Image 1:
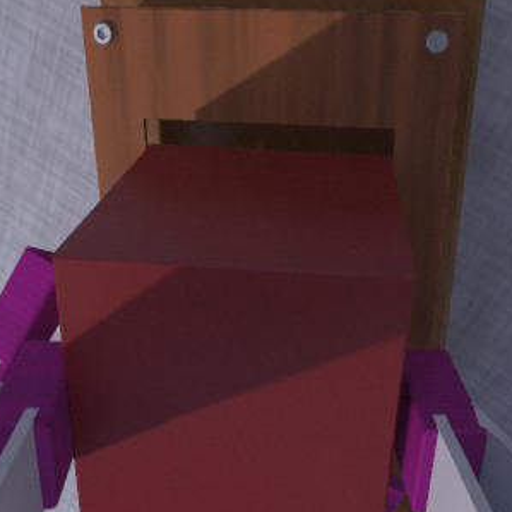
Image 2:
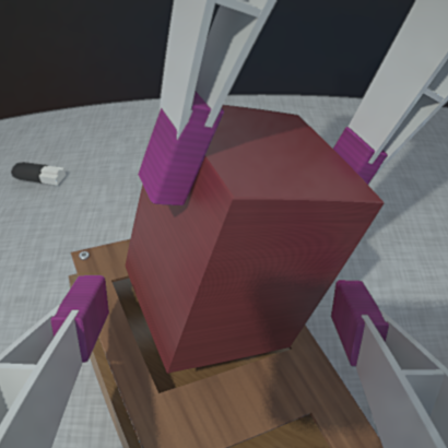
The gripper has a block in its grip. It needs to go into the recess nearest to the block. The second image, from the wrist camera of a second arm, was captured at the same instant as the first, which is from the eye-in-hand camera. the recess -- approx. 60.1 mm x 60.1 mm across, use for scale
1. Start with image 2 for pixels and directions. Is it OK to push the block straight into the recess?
No. Swing the block's back end 7° left and 4° towards the camera, pivoting on its leading end. Shift the block 2.4 mm left. Then guide it straight in.
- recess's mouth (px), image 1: [266, 249]
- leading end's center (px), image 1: [266, 264]
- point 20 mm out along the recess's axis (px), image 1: [246, 276]
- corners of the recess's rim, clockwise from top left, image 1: [143, 118], [395, 129], [377, 369], [160, 348]
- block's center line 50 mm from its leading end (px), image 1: [246, 353]
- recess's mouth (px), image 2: [198, 313]
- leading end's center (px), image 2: [205, 306]
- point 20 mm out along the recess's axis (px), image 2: [204, 282]
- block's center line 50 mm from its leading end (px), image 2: [244, 212]
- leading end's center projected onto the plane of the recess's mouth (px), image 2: [204, 315]
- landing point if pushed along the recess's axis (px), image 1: [272, 257]

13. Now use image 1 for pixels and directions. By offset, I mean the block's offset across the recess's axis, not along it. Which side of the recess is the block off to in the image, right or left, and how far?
Right, 1.6 mm

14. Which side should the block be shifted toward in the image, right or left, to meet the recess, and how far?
Left, 1.6 mm
